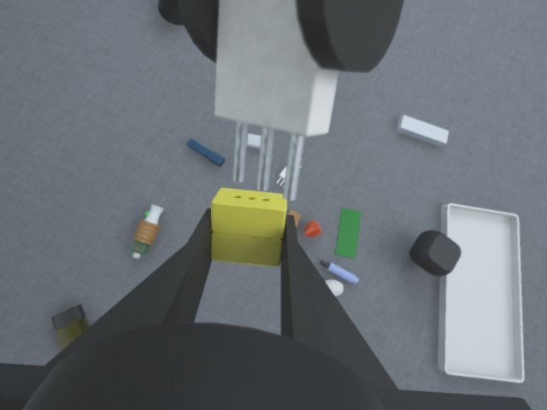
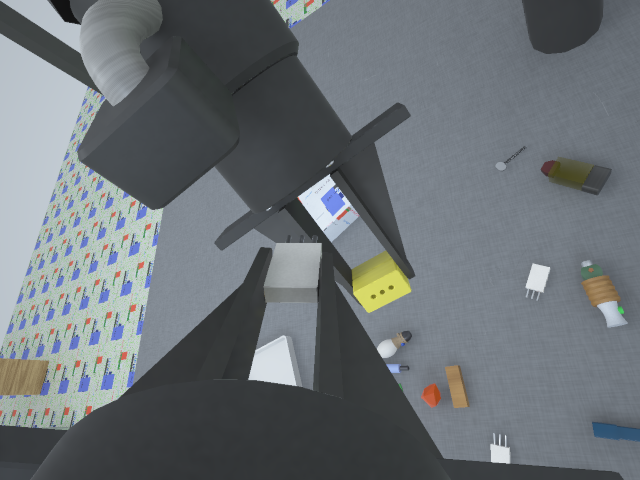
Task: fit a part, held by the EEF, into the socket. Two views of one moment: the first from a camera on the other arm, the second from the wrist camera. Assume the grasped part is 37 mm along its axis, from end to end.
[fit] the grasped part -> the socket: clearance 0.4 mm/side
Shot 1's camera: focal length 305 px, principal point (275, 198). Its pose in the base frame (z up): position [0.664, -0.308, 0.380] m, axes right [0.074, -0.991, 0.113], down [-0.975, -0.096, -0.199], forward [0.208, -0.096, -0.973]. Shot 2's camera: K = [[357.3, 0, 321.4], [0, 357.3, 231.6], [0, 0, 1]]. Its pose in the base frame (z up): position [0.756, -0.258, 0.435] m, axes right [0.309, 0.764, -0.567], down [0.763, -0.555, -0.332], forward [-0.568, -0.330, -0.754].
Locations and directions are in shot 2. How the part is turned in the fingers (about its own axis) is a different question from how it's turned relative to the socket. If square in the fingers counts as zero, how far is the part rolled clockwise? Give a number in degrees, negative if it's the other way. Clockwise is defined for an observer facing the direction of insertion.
-6

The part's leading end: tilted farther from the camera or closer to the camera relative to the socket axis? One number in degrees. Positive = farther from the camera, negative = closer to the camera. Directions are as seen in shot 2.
-1

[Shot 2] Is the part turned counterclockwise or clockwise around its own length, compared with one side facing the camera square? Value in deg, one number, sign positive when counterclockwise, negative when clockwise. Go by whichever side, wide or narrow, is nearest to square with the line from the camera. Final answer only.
13

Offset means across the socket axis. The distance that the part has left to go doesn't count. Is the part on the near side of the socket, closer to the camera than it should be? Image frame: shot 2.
Yes

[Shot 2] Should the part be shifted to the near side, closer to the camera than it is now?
No

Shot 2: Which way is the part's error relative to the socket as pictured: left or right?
Left

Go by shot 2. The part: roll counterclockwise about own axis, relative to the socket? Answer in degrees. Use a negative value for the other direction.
-33

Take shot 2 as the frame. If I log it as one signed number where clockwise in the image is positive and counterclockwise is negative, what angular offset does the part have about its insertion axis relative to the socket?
33°
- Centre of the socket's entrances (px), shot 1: (251, 197)
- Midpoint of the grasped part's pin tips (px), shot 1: (262, 188)
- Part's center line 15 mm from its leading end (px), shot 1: (272, 88)
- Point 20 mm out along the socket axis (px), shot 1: (255, 142)
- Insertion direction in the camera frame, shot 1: [-0.09, 0.93, 0.37]
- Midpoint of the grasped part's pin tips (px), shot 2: (301, 237)
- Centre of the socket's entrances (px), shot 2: (382, 292)
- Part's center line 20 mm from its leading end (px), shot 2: (296, 264)
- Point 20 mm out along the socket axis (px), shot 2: (387, 318)
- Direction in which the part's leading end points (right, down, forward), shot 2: [0.04, -0.45, 0.89]
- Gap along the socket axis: 24.4 mm
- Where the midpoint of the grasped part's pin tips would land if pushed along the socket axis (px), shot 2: (306, 213)
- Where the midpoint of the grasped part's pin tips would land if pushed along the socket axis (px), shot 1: (252, 310)
